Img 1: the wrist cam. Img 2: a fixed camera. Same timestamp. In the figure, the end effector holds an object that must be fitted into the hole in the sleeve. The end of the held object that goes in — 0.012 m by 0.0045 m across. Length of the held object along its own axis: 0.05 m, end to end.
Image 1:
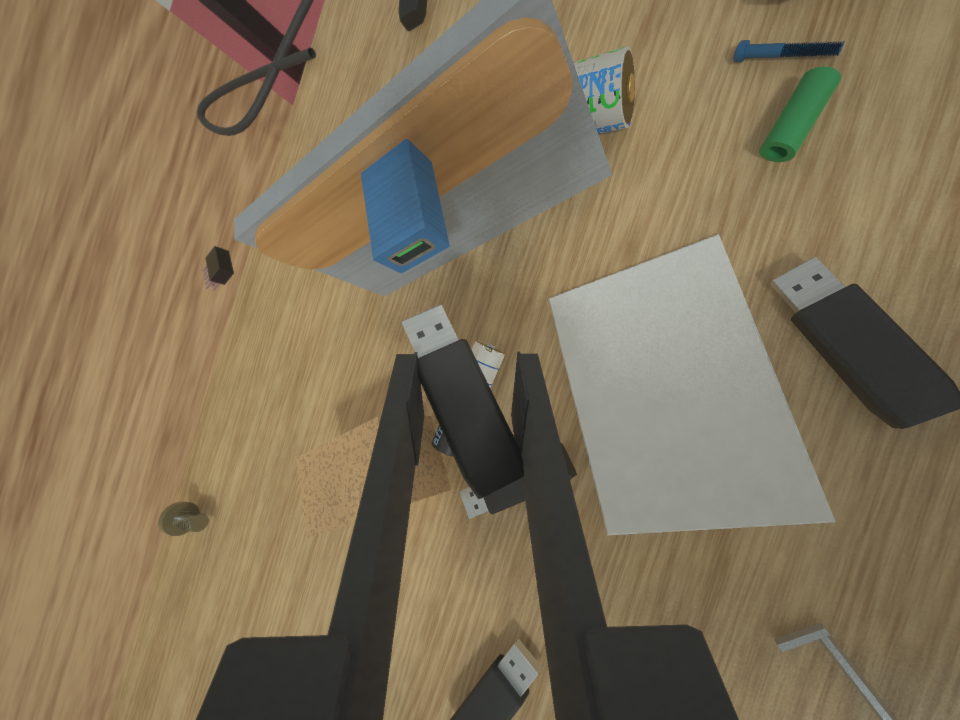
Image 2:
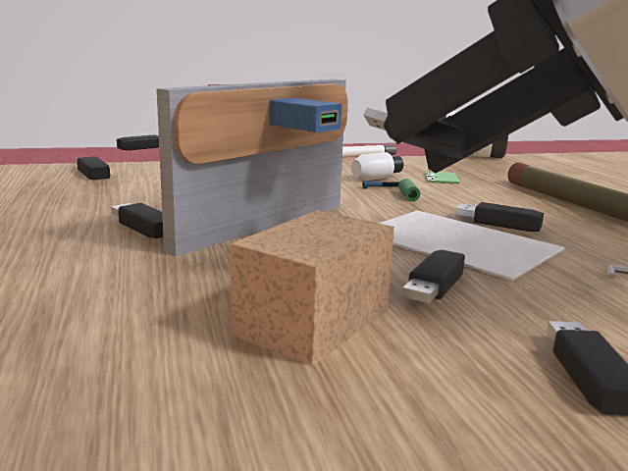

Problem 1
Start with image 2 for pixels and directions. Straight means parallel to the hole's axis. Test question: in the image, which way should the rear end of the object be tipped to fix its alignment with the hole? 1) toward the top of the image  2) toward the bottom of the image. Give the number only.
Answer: 1

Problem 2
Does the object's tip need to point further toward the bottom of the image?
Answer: Yes

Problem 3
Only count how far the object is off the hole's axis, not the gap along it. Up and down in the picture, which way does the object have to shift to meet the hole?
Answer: Down

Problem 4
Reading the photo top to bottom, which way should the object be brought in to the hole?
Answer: Toward the bottom

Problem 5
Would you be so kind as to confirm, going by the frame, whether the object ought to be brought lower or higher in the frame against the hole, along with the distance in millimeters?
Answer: Lower, 3.3 mm

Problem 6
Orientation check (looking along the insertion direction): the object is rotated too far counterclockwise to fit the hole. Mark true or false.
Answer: False

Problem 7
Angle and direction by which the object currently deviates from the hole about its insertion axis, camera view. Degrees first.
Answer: 32.9° clockwise

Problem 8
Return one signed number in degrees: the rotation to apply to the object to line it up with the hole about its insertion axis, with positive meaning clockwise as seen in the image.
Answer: -32.9

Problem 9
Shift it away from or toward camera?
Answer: Toward

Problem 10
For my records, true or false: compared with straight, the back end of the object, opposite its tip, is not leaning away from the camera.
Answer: False

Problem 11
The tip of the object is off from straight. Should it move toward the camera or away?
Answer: away

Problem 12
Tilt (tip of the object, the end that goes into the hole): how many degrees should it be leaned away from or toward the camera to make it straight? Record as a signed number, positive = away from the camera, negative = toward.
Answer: 11.6°
